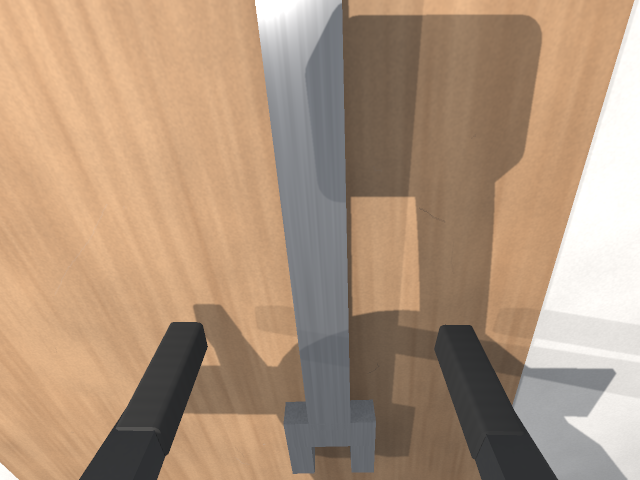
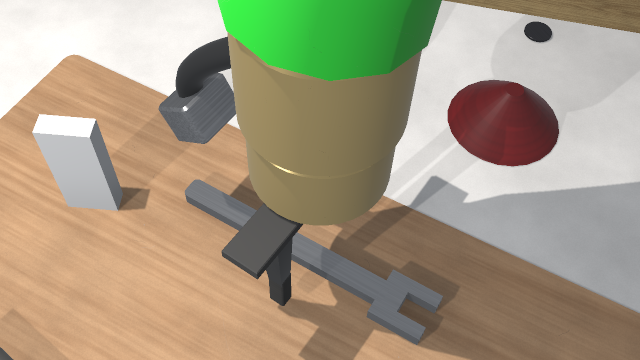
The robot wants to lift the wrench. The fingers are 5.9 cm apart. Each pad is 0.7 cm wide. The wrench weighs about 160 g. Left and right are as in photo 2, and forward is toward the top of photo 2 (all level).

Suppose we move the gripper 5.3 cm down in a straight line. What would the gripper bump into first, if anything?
The table
